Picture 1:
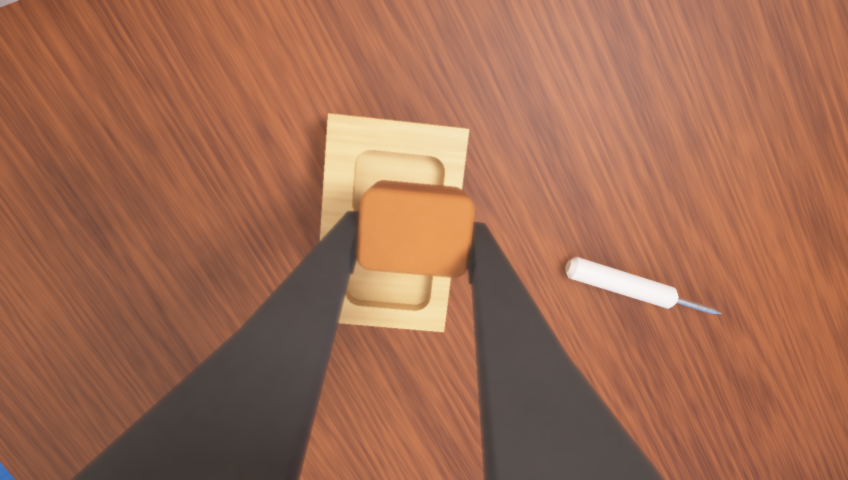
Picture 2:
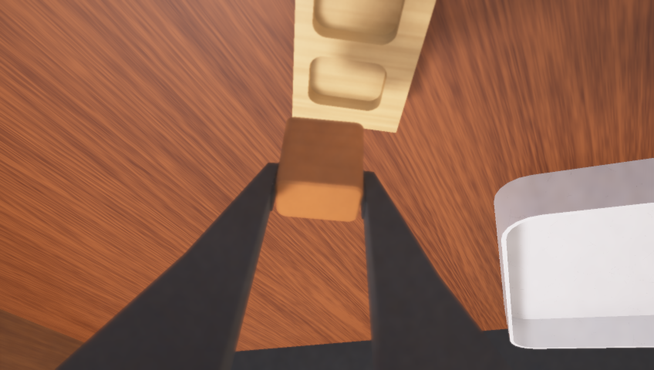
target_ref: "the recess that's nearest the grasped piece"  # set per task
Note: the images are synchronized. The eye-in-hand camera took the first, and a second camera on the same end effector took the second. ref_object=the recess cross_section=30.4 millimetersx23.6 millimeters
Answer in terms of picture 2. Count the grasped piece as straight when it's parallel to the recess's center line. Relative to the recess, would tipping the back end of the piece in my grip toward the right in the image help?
No

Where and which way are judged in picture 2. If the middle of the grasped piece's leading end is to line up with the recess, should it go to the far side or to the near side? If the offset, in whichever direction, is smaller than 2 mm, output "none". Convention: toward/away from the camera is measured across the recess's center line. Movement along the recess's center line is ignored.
Far side

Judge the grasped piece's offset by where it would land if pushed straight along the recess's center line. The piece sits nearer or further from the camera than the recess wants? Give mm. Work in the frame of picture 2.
Nearer, 3 mm.

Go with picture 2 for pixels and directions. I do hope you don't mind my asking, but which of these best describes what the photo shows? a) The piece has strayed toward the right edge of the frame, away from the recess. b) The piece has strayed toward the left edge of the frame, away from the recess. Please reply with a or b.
b

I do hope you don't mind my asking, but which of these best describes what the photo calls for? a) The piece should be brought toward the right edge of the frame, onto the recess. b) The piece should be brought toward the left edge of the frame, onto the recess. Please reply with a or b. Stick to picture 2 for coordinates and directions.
a

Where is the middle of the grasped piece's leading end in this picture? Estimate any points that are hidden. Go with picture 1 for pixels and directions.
x=416, y=217

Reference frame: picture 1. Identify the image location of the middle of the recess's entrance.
x=398, y=188

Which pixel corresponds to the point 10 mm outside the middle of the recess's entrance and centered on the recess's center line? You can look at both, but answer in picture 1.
x=398, y=192

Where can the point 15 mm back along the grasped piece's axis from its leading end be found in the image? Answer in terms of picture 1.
x=415, y=225

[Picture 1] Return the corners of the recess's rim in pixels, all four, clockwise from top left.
x=356, y=148, x=447, y=157, x=439, y=226, x=350, y=217

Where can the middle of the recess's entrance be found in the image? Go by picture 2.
x=346, y=85

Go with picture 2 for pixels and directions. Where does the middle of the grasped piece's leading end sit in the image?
x=323, y=138

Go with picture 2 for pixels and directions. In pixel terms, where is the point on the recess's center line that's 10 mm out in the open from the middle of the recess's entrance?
x=344, y=101

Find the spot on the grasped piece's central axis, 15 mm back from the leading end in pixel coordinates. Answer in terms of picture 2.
x=320, y=172

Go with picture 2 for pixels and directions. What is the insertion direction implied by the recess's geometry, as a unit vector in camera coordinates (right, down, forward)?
[0.10, -0.77, 0.63]

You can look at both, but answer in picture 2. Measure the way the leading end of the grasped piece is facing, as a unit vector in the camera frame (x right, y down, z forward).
[0.06, -0.80, 0.60]

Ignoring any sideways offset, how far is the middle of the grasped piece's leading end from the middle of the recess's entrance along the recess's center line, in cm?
3.5 cm

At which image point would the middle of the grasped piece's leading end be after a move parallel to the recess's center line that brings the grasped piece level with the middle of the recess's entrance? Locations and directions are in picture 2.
x=333, y=77

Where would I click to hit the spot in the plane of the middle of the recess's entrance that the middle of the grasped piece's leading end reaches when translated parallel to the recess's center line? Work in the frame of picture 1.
x=413, y=198

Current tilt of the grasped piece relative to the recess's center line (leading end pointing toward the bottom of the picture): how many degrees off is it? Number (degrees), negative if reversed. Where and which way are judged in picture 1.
2.7

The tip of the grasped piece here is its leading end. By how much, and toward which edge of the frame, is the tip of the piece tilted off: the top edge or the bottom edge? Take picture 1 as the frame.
2.7° toward the bottom edge
